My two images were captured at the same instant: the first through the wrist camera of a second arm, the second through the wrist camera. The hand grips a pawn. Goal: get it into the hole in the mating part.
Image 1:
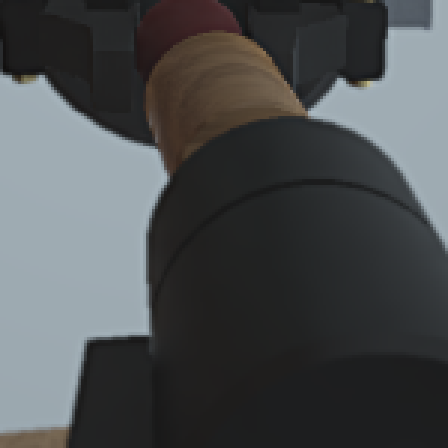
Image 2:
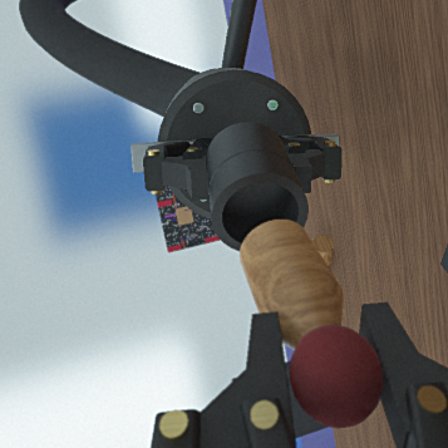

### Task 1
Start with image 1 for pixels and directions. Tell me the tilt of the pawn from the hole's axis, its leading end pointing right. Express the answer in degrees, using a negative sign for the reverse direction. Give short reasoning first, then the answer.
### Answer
Leading end at (252,175)
30 mm back along its center line: (202,76)
If it were straight, that would be at (226,84)
The difference has a component of 20.5 px left
At about 6.52 px/mm, that's 20.5 / 6.52 = 3.1 mm
Its tail end leans asin(3.1 / 30) = 6° that way, so its leading end points right
Answer: 6
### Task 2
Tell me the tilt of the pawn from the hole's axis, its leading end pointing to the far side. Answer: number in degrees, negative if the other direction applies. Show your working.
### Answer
Leading end at (252,175)
30 mm back along its center line: (202,76)
If it were straight, that would be at (226,84)
The difference has a component of 14.5 px to the near side
At about 6.12 px/mm, that's 14.5 / 6.12 = 2.4 mm
Its tail end leans asin(2.4 / 30) = 5° that way, so its leading end points to the far side
Answer: 5
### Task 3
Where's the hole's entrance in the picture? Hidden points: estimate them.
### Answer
(284,246)
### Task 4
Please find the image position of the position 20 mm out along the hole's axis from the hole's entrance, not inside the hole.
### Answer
(259,163)
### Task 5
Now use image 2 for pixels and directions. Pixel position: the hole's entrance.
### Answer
(260,215)
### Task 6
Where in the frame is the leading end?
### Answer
(274,249)
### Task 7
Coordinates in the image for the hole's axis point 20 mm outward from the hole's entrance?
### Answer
(271,259)
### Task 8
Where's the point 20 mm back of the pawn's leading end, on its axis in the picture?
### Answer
(299,299)
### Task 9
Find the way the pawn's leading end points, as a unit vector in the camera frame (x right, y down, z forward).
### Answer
[-0.25, -0.41, 0.88]
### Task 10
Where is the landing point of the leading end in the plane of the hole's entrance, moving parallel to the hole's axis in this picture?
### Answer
(264,214)
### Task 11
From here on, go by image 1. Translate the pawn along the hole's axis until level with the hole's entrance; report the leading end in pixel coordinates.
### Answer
(272,245)
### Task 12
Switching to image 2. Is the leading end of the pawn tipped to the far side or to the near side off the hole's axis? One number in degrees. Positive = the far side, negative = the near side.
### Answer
1
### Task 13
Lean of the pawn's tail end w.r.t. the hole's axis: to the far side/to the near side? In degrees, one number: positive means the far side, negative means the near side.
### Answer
-1
